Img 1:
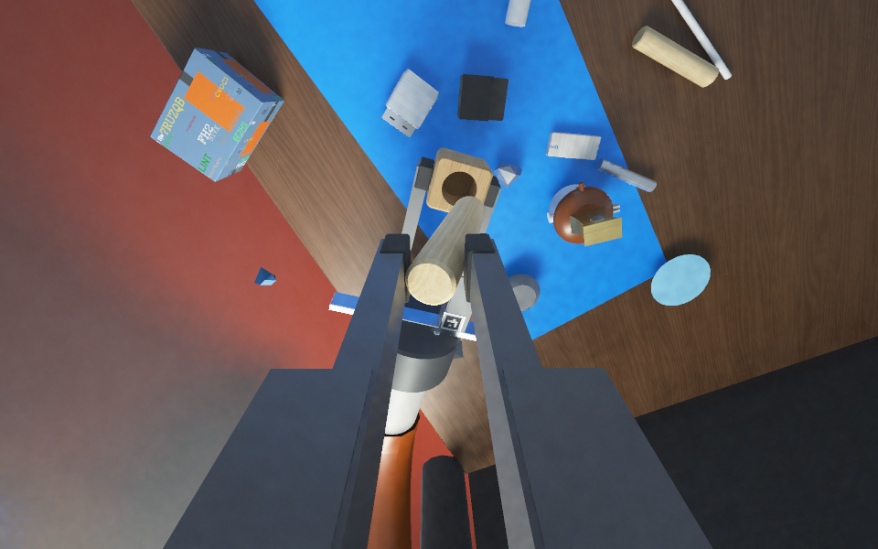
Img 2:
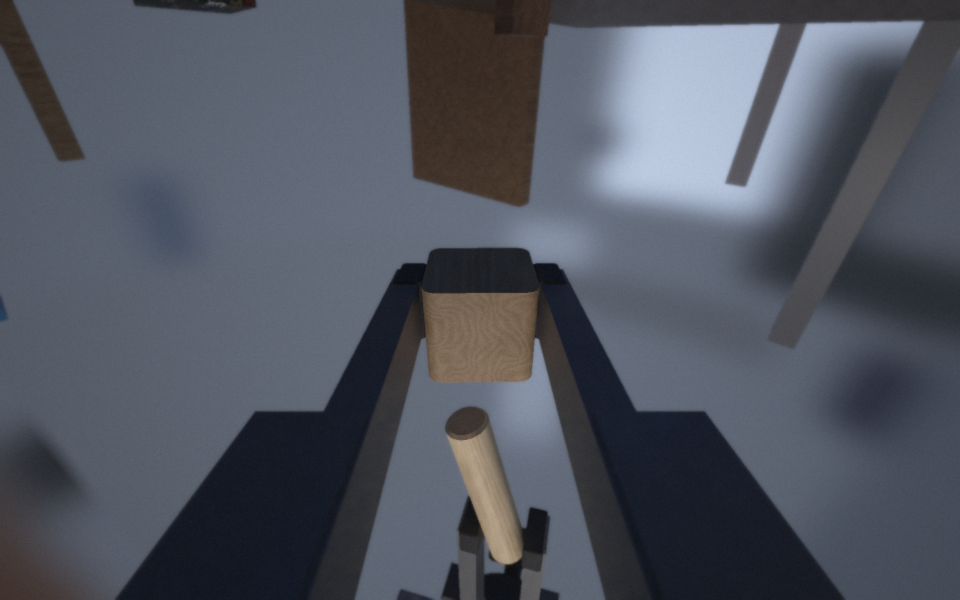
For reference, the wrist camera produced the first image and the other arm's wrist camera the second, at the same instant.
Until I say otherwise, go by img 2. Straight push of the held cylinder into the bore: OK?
No. Swing the held cylinder's tail end 13° to the left and 4° further from the camera, pivoting on its tip. Move the held cylinder 0.0052 m to the right and 0.0035 m further from the camera. Then slide it straight in.
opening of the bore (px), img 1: [459, 189]
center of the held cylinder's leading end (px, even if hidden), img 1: [469, 212]
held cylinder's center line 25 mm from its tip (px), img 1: [460, 227]
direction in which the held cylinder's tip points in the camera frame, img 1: [0.24, -0.44, 0.87]
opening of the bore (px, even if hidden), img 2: [479, 354]
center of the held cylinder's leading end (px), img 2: [466, 420]
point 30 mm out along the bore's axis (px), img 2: [479, 415]
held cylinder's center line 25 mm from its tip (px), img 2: [481, 465]
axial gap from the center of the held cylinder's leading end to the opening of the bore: 0.0285 m
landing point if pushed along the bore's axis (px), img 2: [464, 361]
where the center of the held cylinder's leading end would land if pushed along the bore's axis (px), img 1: [465, 197]

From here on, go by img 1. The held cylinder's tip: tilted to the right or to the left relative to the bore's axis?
right

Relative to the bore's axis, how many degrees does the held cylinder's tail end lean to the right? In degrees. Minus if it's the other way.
-14
